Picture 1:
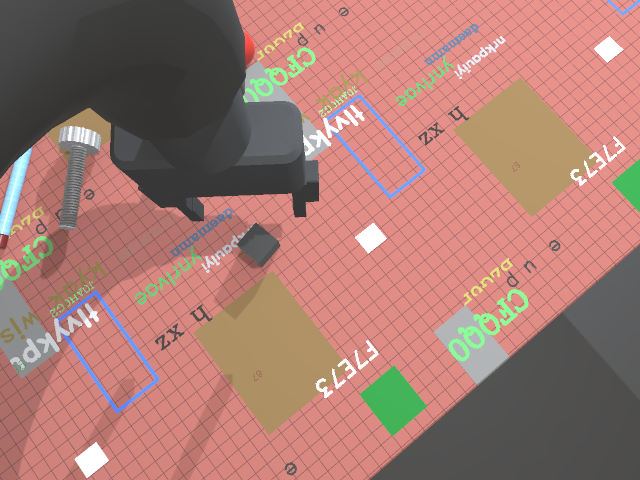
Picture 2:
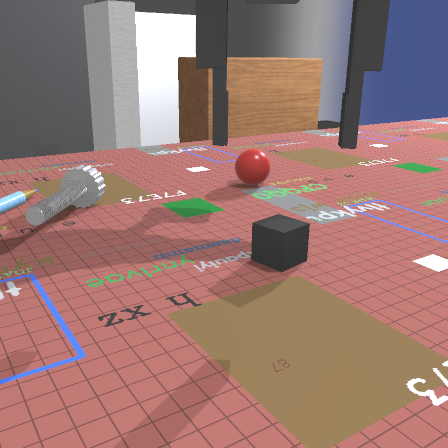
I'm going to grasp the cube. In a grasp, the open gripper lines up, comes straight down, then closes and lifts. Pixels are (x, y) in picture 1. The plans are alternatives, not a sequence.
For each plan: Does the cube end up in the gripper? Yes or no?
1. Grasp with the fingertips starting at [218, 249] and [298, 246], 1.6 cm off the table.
Yes
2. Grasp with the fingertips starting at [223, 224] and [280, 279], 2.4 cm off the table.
Yes
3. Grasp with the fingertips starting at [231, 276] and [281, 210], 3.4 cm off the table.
No
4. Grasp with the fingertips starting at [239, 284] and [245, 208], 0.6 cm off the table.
No
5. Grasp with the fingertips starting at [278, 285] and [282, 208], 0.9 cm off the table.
No
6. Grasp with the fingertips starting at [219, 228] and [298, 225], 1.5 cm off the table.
No
